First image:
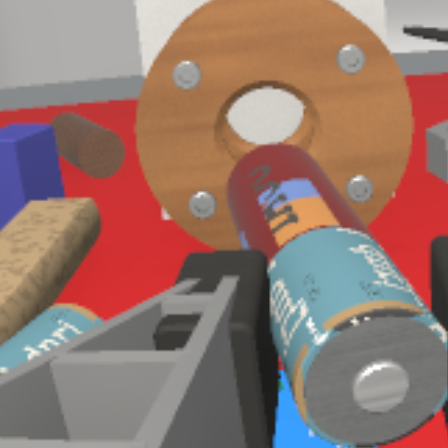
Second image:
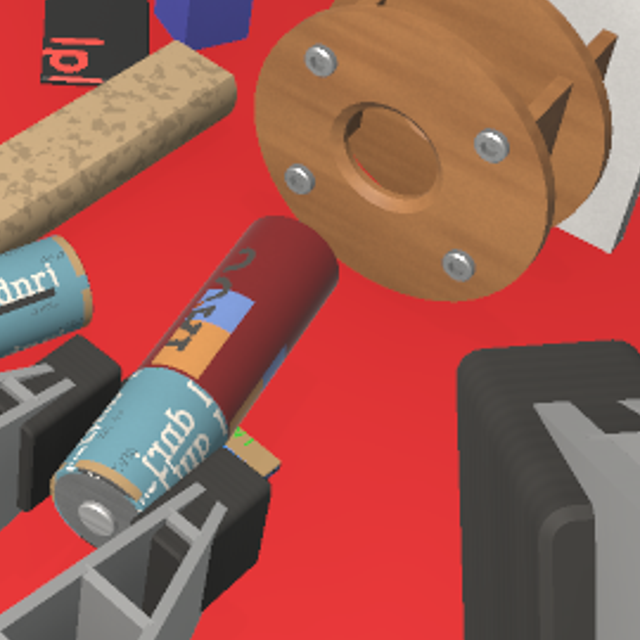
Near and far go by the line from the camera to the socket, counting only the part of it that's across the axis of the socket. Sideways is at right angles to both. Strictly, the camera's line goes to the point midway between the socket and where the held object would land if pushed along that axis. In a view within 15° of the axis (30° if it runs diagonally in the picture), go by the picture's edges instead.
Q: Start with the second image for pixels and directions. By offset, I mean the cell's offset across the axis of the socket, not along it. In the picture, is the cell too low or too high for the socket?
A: It's too low in the picture.
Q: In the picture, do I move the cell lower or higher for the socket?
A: Move it higher in the picture.
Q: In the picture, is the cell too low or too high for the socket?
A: It's too low in the picture.
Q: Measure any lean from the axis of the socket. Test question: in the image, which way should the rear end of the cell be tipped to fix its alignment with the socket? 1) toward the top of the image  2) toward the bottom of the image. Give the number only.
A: 1
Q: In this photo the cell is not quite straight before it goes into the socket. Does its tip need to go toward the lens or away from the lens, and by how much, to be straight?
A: Toward the lens, 2°
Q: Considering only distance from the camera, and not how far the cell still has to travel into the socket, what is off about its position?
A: It is too far from the camera
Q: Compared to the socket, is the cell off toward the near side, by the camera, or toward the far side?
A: Toward the far side, 2.4 mm.
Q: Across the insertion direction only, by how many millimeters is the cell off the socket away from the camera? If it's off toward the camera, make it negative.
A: +2.4 mm
